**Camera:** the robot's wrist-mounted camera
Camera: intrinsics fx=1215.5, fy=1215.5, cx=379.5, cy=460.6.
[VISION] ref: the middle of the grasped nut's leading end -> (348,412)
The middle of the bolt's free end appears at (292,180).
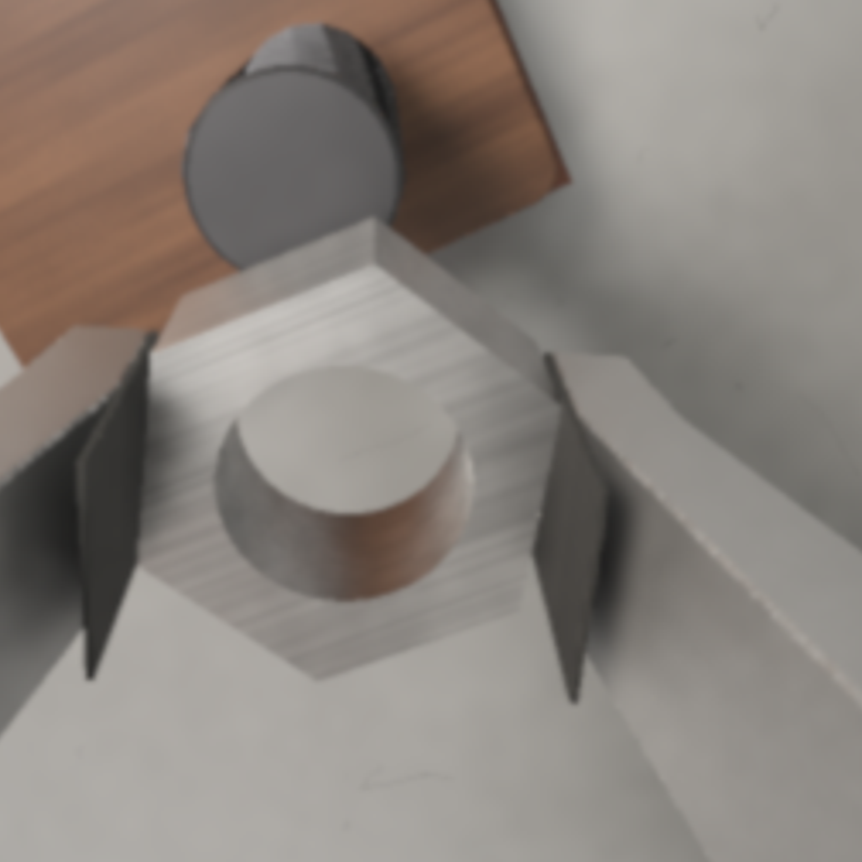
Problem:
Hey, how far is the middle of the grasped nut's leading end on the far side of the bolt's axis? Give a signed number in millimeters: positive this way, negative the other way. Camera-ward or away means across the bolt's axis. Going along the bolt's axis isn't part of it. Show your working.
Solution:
Leading end at (348,412), bolt at (292,180)
Gap along the axis ≈ 1.5 mm
Pushed straight on, it lands at (348,407)
Its miss has a component of 215.6 px farther from the camera
Scale that way ≈ 8.91 px/mm
Offset = 215.6 / 8.91 = 24.2 mm
=> +24.2
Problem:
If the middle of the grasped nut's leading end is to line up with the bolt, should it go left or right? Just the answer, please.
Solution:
left
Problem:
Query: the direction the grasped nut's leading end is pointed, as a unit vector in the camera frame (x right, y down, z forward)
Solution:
[0.00, -0.40, 0.92]
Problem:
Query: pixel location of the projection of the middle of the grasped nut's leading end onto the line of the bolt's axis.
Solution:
(291,183)
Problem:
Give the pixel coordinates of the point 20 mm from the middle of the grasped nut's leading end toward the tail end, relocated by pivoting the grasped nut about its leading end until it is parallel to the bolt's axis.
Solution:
(344,486)
